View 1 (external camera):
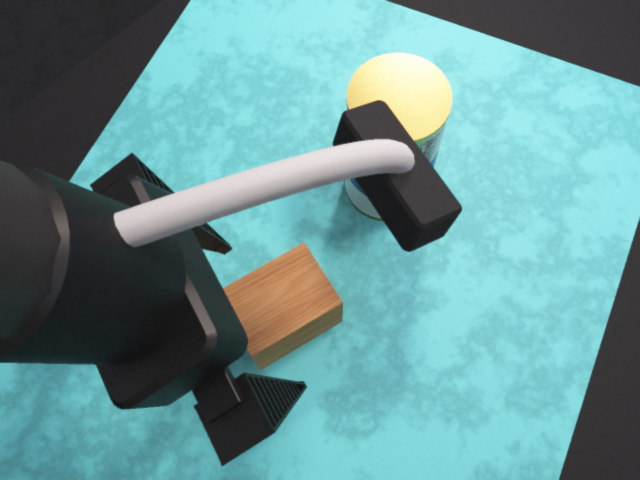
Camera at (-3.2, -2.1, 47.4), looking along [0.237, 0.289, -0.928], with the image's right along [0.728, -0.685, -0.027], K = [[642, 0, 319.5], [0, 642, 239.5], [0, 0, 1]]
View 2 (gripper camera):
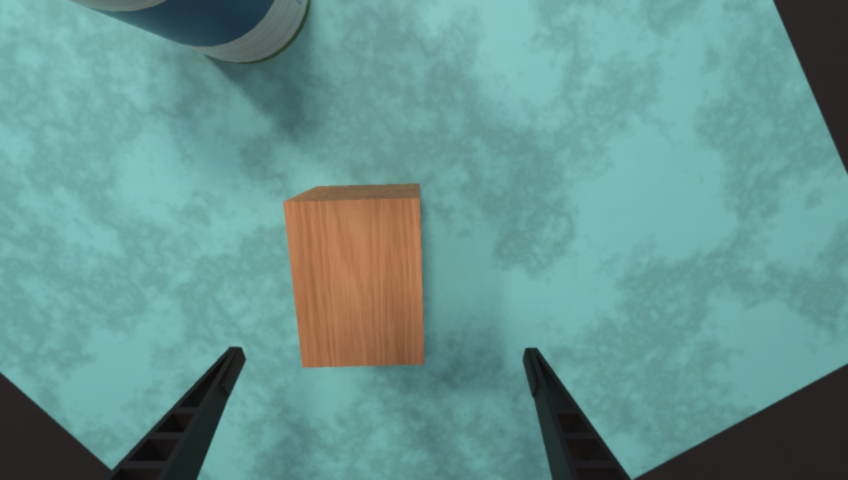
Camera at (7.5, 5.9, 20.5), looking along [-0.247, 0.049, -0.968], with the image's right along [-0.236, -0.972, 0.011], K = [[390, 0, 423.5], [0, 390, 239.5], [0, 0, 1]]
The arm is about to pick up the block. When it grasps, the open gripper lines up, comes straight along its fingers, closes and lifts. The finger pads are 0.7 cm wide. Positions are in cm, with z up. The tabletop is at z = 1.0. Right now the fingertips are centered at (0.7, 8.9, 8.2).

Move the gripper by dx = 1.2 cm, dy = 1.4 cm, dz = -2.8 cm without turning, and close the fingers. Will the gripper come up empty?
No

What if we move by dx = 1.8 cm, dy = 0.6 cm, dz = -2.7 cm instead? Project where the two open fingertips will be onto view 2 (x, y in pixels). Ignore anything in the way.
(242, 283) and (484, 284)

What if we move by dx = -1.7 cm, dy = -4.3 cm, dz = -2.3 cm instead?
(382, 336) and (618, 337)

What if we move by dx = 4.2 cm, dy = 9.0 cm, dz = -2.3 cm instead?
(14, 277) and (265, 278)

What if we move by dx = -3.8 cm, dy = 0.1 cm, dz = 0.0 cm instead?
(276, 440) and (538, 440)

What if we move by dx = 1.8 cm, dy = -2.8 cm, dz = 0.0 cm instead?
(304, 288) and (595, 289)

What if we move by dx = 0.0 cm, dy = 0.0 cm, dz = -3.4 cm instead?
(278, 311) and (503, 312)
